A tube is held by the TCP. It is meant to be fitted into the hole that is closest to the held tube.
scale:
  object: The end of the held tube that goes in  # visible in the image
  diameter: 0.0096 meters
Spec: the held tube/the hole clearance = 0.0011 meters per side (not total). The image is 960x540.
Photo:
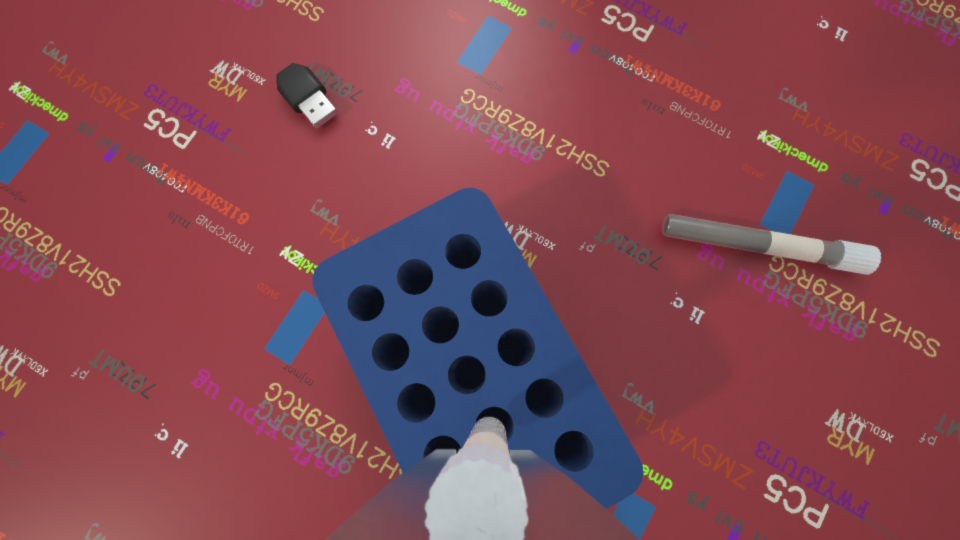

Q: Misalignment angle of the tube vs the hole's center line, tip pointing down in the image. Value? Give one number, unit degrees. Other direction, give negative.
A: +1

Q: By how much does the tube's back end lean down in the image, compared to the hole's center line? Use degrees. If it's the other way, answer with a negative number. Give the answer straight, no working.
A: -1

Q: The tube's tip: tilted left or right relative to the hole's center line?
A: Right

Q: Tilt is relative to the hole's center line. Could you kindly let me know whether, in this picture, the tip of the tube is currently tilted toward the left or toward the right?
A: The tip is tilted toward the right.

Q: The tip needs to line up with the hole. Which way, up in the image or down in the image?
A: Up
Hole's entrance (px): (494, 426)
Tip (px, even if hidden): (489, 434)
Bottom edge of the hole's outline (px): (494, 447)

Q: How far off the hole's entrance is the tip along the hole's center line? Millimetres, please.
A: Can't tell exactly when looking along the axis: about 1 to 18 mm. A look from the side would settle it.
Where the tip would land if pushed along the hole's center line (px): (488, 430)
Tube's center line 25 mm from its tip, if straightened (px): (490, 448)
